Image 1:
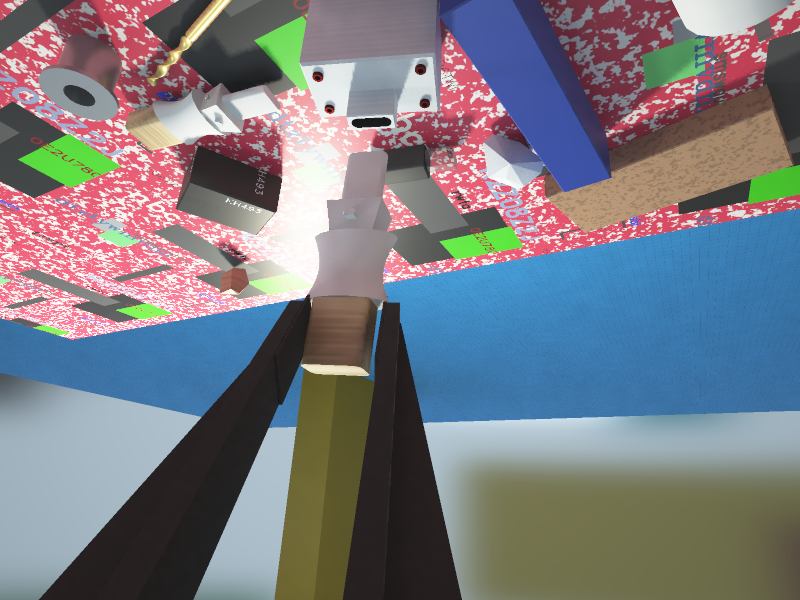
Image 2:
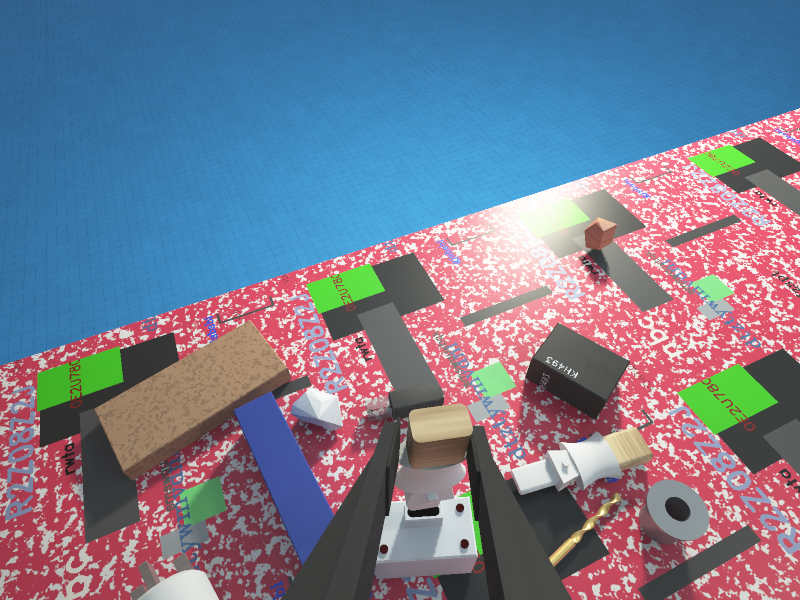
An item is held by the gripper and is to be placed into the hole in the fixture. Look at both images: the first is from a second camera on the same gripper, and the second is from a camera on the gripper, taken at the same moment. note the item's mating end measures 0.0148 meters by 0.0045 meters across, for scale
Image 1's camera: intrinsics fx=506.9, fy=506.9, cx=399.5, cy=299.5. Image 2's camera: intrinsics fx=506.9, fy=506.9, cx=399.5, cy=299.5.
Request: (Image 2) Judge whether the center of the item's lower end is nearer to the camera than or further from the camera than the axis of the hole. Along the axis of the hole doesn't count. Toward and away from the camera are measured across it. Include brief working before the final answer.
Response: Image 2: tip at (423, 503), hole at (423, 511)
Image 1: tip at (368, 155), hole at (371, 122)
Let g be the gap along the axis, d the offset away from image 2's camera, and s the offset to the right in image 2
s ≈ -0.2 mm
In image 2 it looks 2.9 mm out along the axis: 0.29 g + 0.96 d = 2.9
In image 1 it looks 11.2 mm out along the axis: 0.75 g + 0.66 d + 0.07 s = 11.2
Solving: g = 16.7 mm, d = -2.0 mm
Answer: Nearer

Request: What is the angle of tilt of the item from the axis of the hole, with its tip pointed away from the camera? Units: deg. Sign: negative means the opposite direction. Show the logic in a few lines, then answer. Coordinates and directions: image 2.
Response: Tip at (423, 503)
50 mm back along its center line: (432, 458)
If it were straight, that would be at (425, 459)
The difference has a component of 1.0 px further from the camera
At about 2.68 px/mm, that's 1.0 / 2.68 = 0.4 mm
Its rear end leans asin(0.4 / 50) = 0° that way
Answer: 0

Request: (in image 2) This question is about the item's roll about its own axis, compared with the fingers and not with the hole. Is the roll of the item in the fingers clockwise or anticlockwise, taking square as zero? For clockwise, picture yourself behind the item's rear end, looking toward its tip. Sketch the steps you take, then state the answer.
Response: Across its tip, its midline runs from (407, 506) to (438, 501)
Square in the fingers, that would run from (407, 502) to (439, 505)
So it's rolled about 13° anticlockwise
Answer: Anticlockwise

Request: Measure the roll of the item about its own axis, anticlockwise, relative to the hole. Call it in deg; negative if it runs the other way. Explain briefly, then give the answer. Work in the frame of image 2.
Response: Across its tip, its midline runs from (407, 506) to (438, 501)
Matched to the hole, that would run from (407, 504) to (439, 503)
So it's rolled about 6° anticlockwise
Answer: +6

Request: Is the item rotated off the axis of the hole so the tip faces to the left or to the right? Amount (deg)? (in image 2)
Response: Left, 3°

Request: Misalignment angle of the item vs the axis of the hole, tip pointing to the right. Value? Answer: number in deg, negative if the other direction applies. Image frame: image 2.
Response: -3
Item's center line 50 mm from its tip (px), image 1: (348, 282)
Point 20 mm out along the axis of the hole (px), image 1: (367, 166)
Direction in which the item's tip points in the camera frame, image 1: [0.10, -0.92, 0.37]
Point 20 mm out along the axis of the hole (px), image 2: (424, 496)
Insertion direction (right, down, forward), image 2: [0.02, 0.63, 0.77]
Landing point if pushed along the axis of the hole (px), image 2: (422, 515)
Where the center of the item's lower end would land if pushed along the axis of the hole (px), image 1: (371, 118)

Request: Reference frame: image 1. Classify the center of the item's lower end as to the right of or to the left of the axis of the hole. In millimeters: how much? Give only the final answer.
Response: 0.0 mm

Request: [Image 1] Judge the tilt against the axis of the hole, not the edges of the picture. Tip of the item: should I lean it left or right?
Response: Left.

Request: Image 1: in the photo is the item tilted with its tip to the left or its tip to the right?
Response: right
